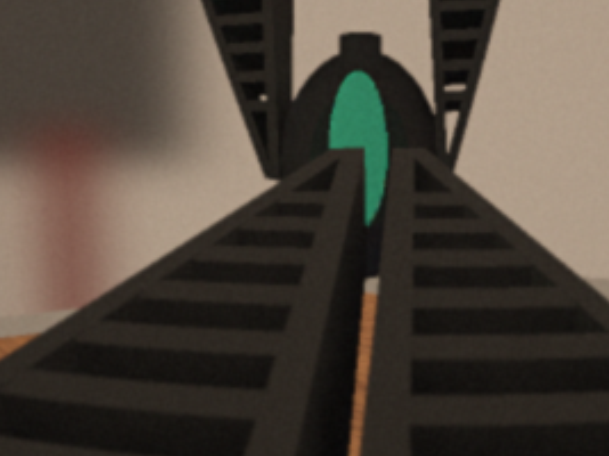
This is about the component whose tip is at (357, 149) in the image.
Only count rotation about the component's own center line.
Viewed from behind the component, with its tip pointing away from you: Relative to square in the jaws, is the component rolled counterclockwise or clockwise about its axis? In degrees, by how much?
counterclockwise, 2°

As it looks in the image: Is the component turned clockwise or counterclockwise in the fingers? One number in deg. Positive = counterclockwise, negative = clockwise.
-2

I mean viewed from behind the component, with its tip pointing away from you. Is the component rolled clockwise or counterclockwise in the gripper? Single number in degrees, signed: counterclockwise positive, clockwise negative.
2
